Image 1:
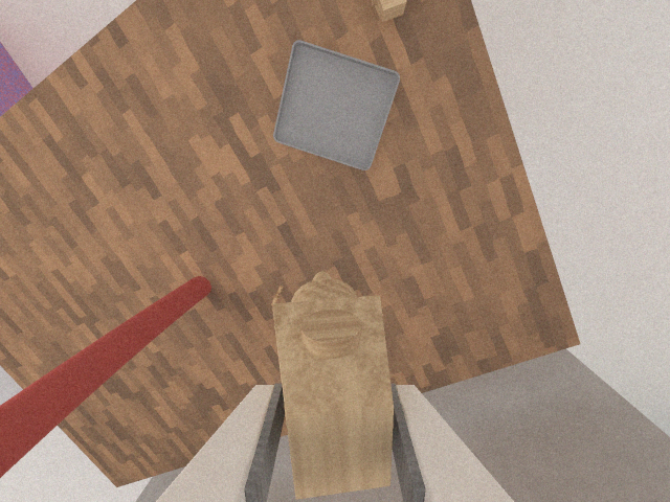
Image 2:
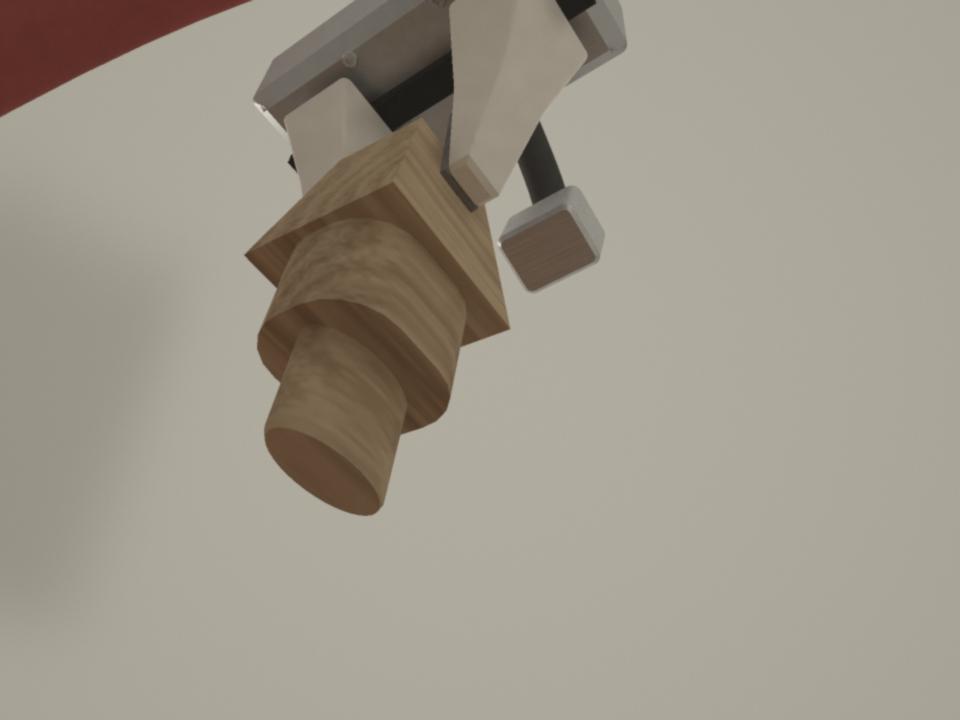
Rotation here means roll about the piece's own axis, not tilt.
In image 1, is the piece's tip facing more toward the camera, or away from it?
away

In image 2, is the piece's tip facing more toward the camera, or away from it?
toward

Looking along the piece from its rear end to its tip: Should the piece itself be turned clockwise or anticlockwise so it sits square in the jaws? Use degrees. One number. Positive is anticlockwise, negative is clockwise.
-2

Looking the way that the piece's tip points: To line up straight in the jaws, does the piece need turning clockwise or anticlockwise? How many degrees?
clockwise, 2°

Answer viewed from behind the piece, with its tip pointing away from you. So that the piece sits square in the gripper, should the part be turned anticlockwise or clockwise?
clockwise
